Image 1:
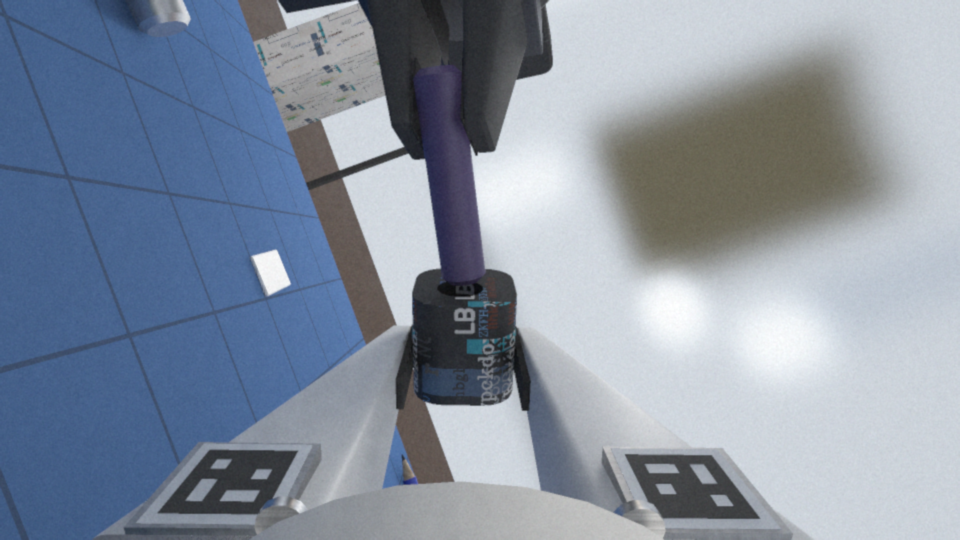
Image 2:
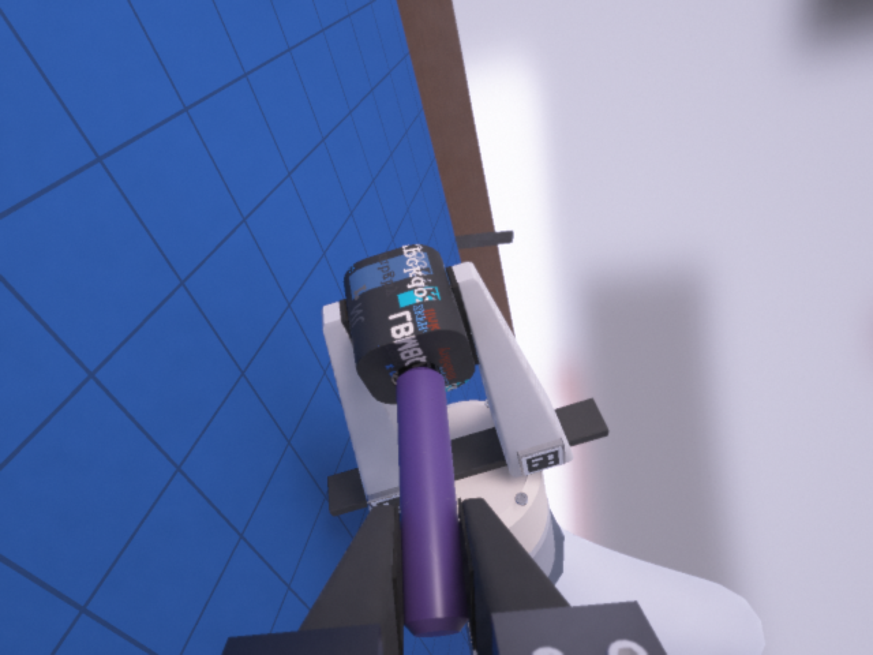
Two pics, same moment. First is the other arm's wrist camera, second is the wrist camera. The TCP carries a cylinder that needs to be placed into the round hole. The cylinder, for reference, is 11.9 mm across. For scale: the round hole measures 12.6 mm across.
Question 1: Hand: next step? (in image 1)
Tilt the cylinder's rear end 8° to the right, pivoting on its tip. Shift the cylinder 1.1 mm to the left and 1.9 mm nearer to the camera. Then slide it straight in.
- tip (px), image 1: (464, 280)
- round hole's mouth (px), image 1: (460, 288)
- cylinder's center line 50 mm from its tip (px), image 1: (439, 87)
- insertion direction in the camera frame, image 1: [-0.02, 0.95, 0.31]
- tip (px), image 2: (419, 376)
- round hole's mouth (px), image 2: (416, 376)
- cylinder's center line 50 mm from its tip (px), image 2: (435, 605)
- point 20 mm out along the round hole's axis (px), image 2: (432, 449)
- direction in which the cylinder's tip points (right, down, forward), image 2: [-0.08, -0.79, 0.61]
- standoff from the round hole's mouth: 1.5 mm
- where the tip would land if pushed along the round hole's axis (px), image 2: (418, 371)
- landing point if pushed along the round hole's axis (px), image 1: (464, 285)
